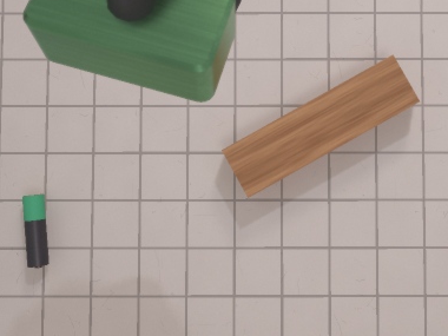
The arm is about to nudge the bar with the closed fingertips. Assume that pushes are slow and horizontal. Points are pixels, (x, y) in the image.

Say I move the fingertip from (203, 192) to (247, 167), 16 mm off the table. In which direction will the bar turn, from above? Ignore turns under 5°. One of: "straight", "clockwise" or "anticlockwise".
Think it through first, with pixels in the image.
In the image, it goes mostly right.
The center of mass is at (320, 126).
The push's line passes through the center of mass.
Pushing right, through the center of mass, slides it with almost no turn.
Answer: straight
